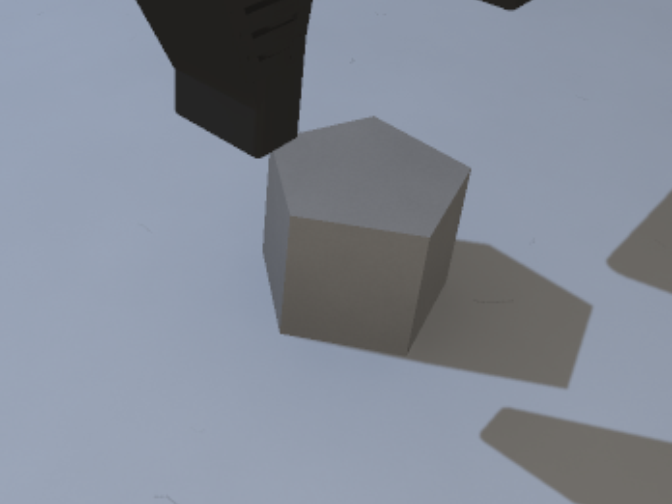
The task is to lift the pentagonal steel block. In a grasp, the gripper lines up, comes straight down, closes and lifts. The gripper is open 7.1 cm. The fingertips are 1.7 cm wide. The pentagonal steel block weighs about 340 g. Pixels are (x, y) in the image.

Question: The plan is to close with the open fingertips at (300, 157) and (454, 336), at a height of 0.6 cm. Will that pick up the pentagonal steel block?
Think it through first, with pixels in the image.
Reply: Way in: clear.
The fingers overlap it by 2.7 cm from their tips.
Width at the pads: 4.1 cm
Once gripped, the pads press on it about 20° from head-on.
Weight: about 340 g
Center of mass: (357, 231), 1.0 cm horizontally from the middle of where it's gripped
The pads can hold that.
Answer: Yes
